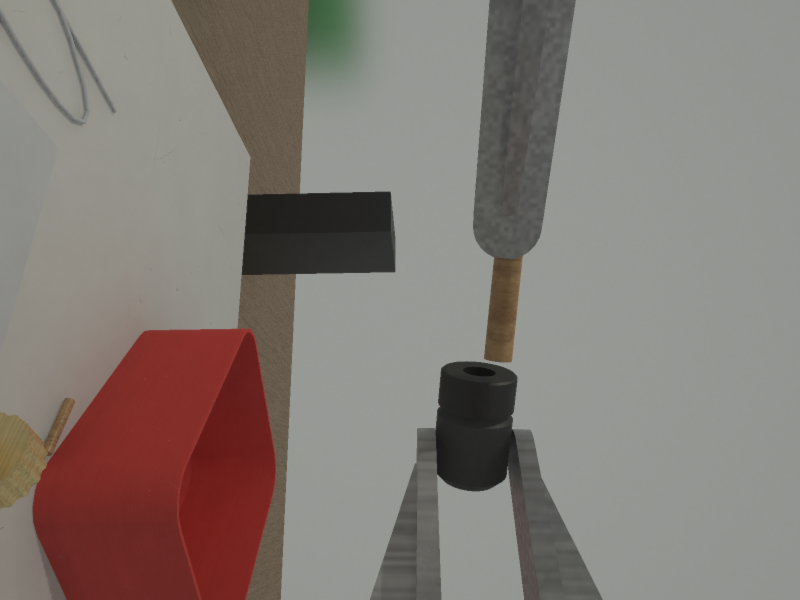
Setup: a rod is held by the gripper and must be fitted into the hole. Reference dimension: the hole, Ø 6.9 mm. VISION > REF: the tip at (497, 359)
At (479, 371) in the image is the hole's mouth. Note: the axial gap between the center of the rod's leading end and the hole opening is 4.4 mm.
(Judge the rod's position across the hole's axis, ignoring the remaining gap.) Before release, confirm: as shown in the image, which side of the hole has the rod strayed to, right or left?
Right

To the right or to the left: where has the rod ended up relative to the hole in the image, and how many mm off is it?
To the right, 3.5 mm

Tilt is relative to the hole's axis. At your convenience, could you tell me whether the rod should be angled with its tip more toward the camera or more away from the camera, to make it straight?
Away

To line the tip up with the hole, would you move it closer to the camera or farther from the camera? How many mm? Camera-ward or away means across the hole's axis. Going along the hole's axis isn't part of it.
5.5 mm farther

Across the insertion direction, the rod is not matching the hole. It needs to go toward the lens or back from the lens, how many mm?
Back from the lens, 5.5 mm.
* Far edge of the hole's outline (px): (479, 367)
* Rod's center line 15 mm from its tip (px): (505, 285)
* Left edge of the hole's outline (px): (462, 369)
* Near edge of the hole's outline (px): (478, 376)
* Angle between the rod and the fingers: 11°
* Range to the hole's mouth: 13.0 cm
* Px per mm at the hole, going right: 4.8
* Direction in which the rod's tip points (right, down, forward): [-0.09, 0.99, 0.07]
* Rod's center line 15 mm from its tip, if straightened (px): (505, 285)
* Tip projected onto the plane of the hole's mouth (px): (495, 381)
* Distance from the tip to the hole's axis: 6.5 mm
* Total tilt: 6°
